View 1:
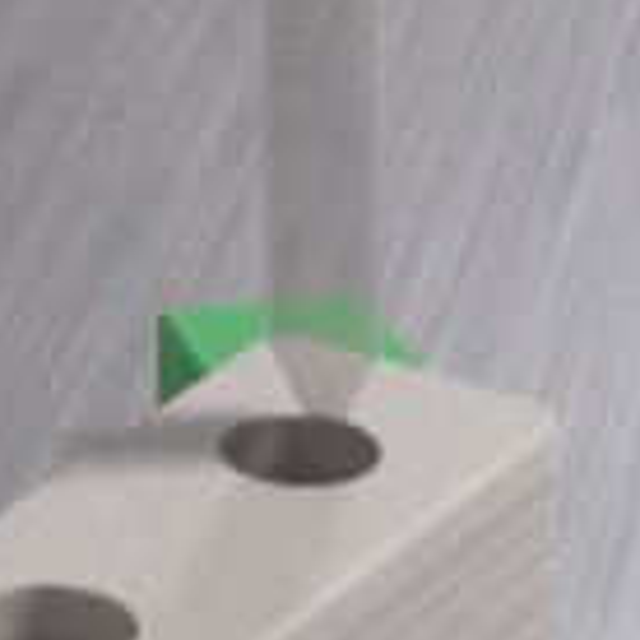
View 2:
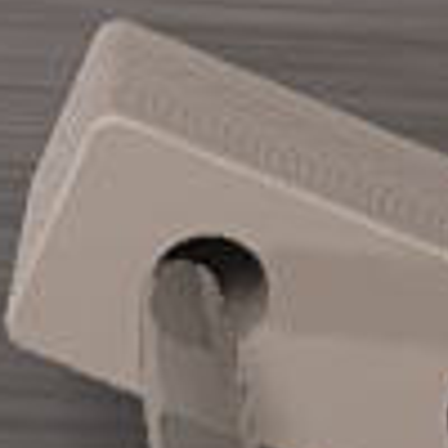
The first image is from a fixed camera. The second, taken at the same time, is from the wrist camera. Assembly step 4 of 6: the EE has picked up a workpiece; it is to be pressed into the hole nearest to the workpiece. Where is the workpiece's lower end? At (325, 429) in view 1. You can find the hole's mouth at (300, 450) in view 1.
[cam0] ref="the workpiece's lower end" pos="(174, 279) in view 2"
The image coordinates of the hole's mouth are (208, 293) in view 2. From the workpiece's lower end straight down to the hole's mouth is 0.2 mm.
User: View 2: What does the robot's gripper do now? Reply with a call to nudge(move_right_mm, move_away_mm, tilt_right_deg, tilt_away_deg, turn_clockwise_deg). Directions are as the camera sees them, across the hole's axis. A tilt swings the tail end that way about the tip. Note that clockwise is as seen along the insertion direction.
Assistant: nudge(3.2, 1.6, -2, 0, 0)
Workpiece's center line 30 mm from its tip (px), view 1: (322, 48)
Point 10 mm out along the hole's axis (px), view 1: (299, 322)
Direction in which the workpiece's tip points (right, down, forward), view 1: [0.06, 0.96, 0.29]
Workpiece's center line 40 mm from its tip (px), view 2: (200, 429)
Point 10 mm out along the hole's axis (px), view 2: (211, 325)
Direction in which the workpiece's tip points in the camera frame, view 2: [-0.07, -0.20, 0.98]
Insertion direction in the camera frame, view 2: [-0.03, -0.20, 0.98]
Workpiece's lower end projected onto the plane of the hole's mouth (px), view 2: (174, 279)
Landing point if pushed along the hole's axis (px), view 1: (325, 431)

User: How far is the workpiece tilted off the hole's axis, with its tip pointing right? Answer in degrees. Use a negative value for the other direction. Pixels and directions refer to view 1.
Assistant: 0
